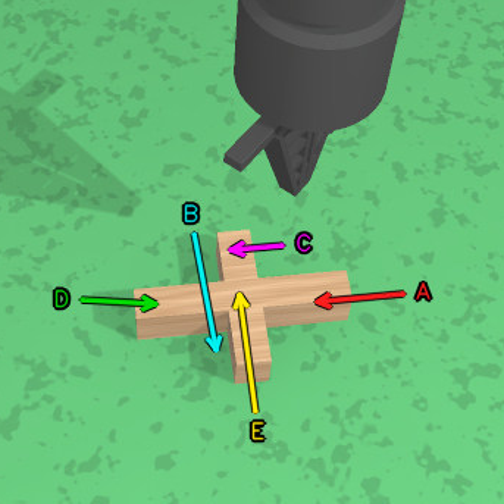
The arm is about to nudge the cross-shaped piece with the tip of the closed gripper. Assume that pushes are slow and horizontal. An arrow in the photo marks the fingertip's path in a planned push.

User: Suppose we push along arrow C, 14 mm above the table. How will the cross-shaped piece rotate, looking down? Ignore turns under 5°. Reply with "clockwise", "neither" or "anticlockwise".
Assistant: anticlockwise
